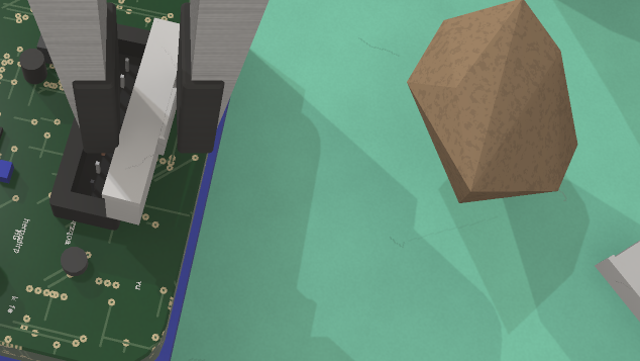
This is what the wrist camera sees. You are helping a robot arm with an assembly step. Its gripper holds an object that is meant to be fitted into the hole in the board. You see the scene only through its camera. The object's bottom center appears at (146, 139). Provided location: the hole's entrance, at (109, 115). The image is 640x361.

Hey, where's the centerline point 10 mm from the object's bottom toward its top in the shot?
(147, 119)

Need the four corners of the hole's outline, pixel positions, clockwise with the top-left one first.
(115, 38), (146, 44), (103, 199), (70, 191)

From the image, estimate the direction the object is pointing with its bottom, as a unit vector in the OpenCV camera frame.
[-0.02, 0.36, 0.93]

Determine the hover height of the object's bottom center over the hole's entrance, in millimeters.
1.0

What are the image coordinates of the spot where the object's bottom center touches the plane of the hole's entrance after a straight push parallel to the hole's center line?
(146, 141)

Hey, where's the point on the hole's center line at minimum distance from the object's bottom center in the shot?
(109, 113)

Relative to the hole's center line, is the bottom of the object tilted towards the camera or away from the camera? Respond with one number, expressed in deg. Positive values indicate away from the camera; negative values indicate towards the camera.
+1

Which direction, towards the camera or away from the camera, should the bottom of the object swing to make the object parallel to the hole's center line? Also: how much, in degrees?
1° towards

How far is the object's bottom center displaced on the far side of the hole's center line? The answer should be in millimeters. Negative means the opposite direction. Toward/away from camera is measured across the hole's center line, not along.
-6.3

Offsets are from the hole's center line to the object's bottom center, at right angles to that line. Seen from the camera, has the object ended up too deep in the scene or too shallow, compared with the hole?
Too shallow

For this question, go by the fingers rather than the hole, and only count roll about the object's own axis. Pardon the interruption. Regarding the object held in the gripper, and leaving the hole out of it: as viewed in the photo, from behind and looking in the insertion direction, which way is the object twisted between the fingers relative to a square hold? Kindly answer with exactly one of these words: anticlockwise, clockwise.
clockwise

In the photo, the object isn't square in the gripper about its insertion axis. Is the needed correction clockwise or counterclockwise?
Counterclockwise

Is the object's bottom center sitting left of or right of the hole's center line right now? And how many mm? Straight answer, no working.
7.4 mm right

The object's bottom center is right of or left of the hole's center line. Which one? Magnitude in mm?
7.4 mm right

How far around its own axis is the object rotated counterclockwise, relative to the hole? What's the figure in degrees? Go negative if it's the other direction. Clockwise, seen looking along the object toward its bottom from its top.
-1
